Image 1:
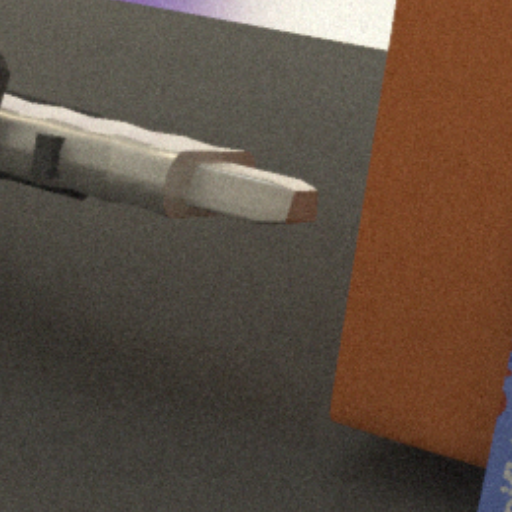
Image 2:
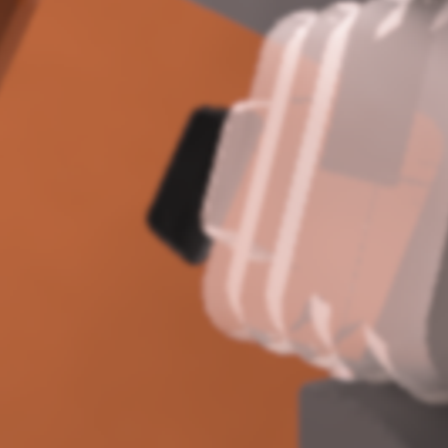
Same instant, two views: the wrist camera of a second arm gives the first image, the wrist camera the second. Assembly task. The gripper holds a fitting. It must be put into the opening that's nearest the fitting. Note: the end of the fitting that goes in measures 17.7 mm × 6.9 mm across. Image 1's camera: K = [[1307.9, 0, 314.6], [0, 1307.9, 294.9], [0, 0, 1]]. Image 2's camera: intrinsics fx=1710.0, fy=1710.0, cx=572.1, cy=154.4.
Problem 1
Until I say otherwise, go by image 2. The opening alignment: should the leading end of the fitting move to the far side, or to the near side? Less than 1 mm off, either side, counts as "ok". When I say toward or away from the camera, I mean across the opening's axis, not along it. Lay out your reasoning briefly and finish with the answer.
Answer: Image 2: tip at (237, 173), opening at (202, 178)
Image 1: tip at (303, 206), opening at (396, 232)
Let g be the gap along the axis, d the offset away from image 2's camera, and s the offset downward in image 2
s ≈ -0.8 mm
In image 2 it looks 3.8 mm out along the axis: 0.26 g + 0.96 d + 0.01 s = 3.8
In image 1 it looks 15.2 mm out along the axis: 0.96 g + 0.02 d - 0.27 s = 15.2
Solving: g = 15.6 mm, d = -0.3 mm
Answer: ok
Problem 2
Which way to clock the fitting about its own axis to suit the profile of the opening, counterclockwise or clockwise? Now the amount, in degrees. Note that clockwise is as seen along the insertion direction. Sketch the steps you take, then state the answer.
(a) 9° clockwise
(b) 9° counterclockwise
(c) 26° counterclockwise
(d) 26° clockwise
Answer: Across its tip, its midline runs from (223, 232) to (252, 115)
Matched to the opening, that would run from (214, 229) to (261, 118)
So it's rolled about 9° counterclockwise
Answer: a
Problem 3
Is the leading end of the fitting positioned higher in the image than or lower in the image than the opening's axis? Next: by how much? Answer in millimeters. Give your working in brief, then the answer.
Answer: Tip at (237, 173), opening at (202, 178)
Gap along the axis ≈ 15.6 mm
Pushed straight in, it lands at (199, 172)
Its miss has a component of 6.5 px toward the top of the picture
Scale that way ≈ 8.52 px/mm
Offset = 6.5 / 8.52 = 0.8 mm
Answer: Higher, 0.8 mm
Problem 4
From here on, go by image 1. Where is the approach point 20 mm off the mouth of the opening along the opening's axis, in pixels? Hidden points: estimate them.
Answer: (279, 203)
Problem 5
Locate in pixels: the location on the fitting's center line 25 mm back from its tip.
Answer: (165, 172)
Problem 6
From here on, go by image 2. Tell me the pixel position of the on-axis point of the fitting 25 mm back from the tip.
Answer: (313, 176)
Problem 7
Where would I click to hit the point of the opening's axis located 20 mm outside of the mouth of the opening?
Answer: (252, 181)
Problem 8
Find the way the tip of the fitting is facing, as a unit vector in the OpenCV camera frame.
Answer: [-0.46, 0.00, 0.89]
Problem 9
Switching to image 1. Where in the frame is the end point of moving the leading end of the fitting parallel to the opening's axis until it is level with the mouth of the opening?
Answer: (395, 229)
